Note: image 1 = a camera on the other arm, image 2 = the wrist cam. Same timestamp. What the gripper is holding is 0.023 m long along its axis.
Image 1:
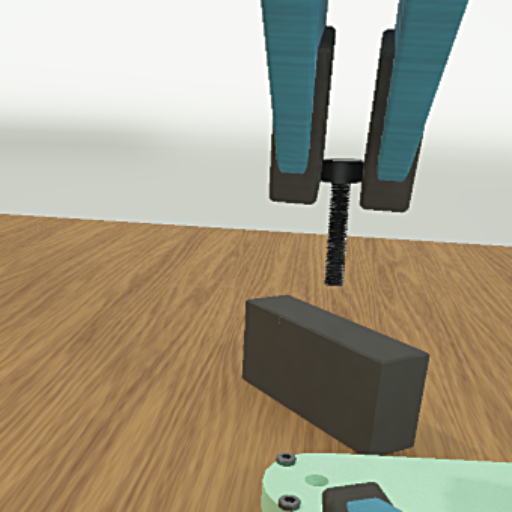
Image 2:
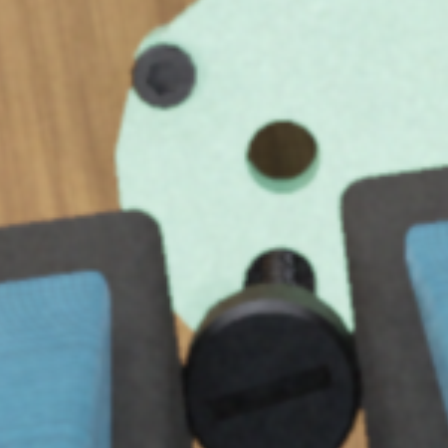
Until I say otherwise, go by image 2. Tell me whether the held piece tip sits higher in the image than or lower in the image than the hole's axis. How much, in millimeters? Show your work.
Leading end at (280, 283), hole at (283, 156)
Gap along the axis ≈ 44.4 mm
Pushed straight in, it lands at (270, 161)
Its miss has a component of 4.7 px down in the image
Scale that way ≈ 13.97 px/mm
Offset = 4.7 / 13.97 = 0.3 mm
=> 0.3 mm lower
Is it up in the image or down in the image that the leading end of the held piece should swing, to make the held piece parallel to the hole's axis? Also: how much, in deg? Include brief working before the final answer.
Leading end at (280, 283)
20 mm back along its center line: (272, 376)
If it were straight, that would be at (287, 375)
The difference has a component of 1.5 px down in the image
At about 23.41 px/mm, that's 1.5 / 23.41 = 0.1 mm
Its back end leans asin(0.1 / 20) = 0° that way
=> 0 degrees
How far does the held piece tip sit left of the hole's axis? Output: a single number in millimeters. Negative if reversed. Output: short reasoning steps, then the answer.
Leading end at (280, 283), hole at (283, 156)
Gap along the axis ≈ 44.4 mm
Pushed straight in, it lands at (270, 161)
Its miss has a component of 12.2 px left
Scale that way ≈ 14.02 px/mm
Offset = 12.2 / 14.02 = 0.9 mm
=> 0.9
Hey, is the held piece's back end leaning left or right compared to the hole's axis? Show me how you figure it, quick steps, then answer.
Leading end at (280, 283)
20 mm back along its center line: (272, 376)
If it were straight, that would be at (287, 375)
The difference has a component of 15.4 px left
At about 23.55 px/mm, that's 15.4 / 23.55 = 0.7 mm
Its back end leans asin(0.7 / 20) = 2° that way, so its leading end points right
=> left
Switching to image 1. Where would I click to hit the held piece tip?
(333, 284)
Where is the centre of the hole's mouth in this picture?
(316, 480)
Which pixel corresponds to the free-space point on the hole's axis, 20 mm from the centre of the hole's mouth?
(325, 398)
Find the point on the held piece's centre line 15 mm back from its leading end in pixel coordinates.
(339, 204)
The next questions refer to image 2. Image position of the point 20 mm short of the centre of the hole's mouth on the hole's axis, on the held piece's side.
(288, 201)
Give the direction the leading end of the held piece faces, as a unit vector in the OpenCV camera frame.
[0.00, -0.03, 1.00]
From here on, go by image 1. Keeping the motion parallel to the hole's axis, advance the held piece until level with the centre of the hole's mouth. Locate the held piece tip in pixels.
(312, 480)
